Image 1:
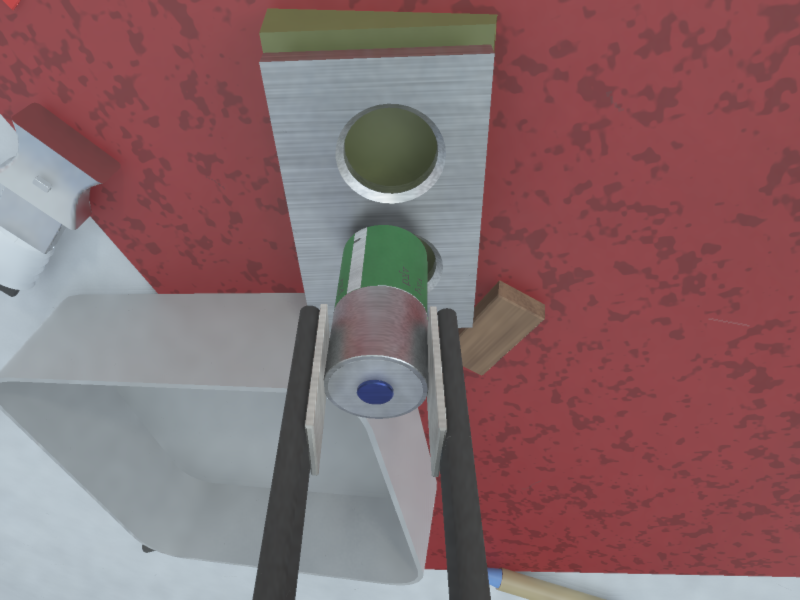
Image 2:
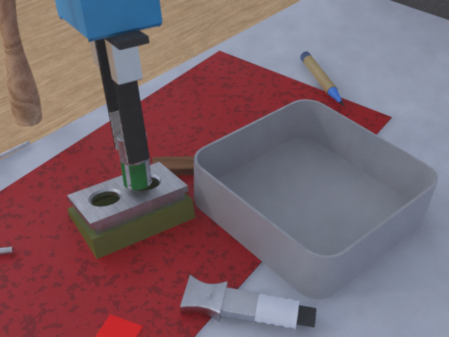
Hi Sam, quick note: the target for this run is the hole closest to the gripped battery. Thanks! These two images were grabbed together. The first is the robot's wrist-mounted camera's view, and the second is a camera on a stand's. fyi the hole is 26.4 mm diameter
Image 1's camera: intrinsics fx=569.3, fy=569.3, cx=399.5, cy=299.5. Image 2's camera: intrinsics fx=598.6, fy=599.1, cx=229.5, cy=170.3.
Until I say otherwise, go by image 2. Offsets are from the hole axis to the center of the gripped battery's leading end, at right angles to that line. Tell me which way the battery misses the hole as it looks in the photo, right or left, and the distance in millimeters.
Left, 6.8 millimeters

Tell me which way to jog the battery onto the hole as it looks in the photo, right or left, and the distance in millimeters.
Right, 6.8 millimeters

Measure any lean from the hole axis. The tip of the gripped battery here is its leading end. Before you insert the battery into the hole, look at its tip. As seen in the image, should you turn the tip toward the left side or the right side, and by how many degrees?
The right side, 2 degrees

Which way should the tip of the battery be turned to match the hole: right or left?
Right

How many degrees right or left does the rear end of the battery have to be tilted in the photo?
2° left.

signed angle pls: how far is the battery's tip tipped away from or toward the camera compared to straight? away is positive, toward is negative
+2°

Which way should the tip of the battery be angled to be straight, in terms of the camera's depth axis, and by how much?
Toward the camera, 2°

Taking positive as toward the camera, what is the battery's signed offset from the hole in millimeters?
+6.0 mm

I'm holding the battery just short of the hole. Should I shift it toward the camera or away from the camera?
I should shift it away from the camera.

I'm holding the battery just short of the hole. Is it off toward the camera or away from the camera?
It's off toward the camera.
